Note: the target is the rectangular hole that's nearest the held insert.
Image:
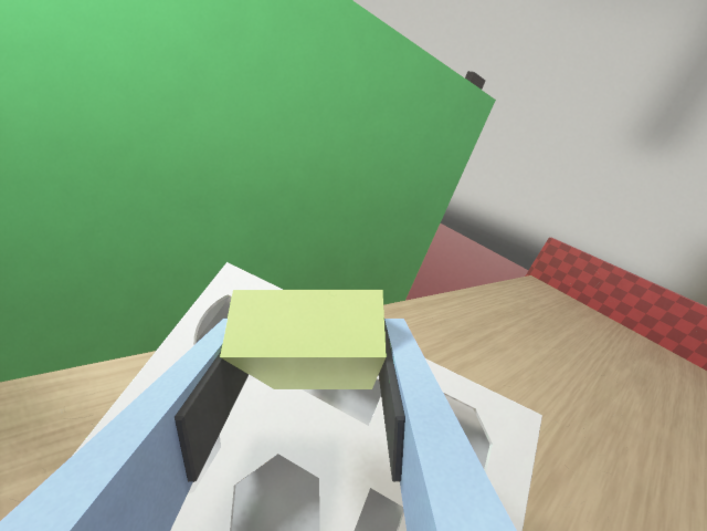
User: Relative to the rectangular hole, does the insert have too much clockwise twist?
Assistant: No.

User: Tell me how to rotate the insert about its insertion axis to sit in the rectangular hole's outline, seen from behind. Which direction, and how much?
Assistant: Clockwise, 26.2 degrees

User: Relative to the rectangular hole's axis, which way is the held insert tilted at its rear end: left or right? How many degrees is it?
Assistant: left, 2.1°
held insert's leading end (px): (323,366)
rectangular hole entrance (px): (338,383)
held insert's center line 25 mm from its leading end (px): (317,352)
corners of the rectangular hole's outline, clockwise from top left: (311,344), (386,383), (368,426), (290,383)
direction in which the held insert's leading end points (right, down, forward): [0.00, 0.47, 0.88]
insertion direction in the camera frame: [-0.04, 0.48, 0.87]
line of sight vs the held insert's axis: 11.7°

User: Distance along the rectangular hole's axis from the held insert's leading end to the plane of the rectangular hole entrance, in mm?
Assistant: Can't tell exactly when looking along the axis: probably 21 to 39 mm. A side view would help.
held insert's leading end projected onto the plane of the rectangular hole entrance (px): (326,380)
